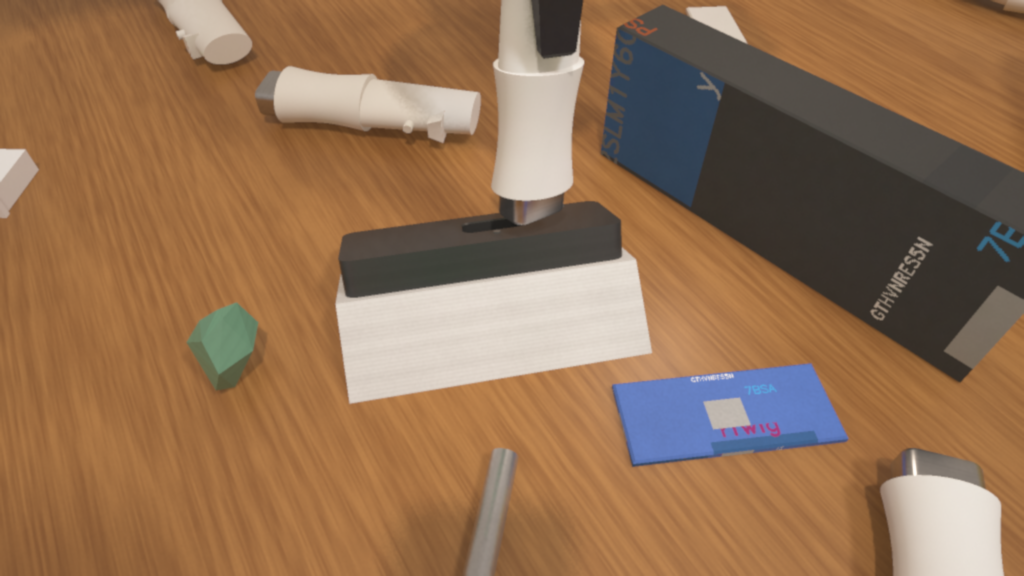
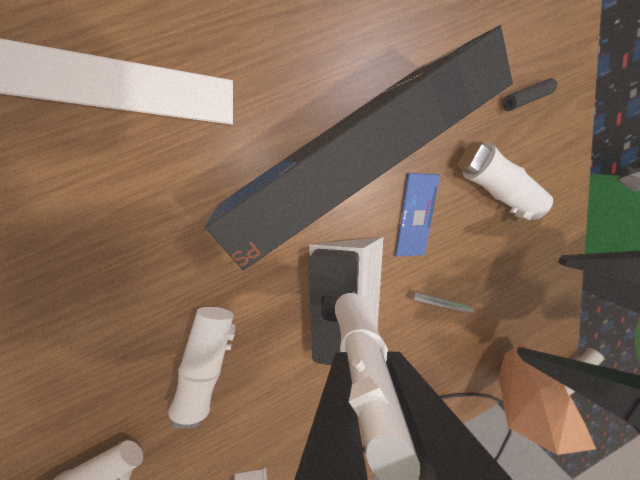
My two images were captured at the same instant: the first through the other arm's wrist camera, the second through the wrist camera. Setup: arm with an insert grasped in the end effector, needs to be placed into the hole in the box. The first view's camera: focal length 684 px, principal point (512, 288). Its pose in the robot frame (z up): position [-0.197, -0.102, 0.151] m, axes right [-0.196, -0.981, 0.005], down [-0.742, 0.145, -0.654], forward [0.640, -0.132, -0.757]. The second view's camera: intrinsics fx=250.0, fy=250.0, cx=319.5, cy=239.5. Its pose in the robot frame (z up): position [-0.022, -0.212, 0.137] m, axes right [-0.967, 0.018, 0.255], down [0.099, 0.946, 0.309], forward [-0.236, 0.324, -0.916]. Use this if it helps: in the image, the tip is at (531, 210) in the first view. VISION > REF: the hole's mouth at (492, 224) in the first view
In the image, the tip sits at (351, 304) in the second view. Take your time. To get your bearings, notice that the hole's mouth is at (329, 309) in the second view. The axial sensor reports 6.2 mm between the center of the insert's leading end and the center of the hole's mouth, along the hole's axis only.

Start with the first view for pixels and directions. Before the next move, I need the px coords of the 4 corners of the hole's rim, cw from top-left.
(460, 223), (518, 216), (525, 225), (464, 233)
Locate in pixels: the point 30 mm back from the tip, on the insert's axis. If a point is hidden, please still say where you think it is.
(537, 99)
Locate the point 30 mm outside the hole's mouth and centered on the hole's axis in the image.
(481, 117)
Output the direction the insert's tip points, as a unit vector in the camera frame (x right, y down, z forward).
[-0.03, 0.82, 0.57]
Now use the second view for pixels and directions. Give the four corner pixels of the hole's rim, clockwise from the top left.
(320, 295), (338, 297), (338, 322), (321, 320)
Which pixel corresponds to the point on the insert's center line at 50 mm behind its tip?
(370, 375)
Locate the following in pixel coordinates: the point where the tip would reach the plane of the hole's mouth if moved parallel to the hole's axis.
(352, 298)
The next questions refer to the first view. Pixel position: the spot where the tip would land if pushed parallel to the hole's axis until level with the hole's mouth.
(532, 233)
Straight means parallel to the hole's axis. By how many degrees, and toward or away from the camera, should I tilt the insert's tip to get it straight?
14 degrees, toward the camera.
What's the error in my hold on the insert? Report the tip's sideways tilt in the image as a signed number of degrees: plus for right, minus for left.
-7°
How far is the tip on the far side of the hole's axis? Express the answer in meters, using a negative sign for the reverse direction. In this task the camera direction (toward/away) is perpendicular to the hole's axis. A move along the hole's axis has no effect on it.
-0.0121
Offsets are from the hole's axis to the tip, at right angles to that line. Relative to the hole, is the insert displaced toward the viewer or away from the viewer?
Toward the viewer
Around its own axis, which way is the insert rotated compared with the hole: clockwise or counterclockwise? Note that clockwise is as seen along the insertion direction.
counterclockwise
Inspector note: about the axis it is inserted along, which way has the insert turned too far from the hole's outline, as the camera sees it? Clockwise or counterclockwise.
counterclockwise
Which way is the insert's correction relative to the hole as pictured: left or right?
Left
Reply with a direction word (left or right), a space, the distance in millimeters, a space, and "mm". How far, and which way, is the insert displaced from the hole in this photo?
right 10.9 mm
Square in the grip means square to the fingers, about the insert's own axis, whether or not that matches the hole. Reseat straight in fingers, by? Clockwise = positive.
+29°
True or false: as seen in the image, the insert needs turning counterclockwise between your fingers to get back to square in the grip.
False
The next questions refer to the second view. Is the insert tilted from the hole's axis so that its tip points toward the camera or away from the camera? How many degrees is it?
away, 8°
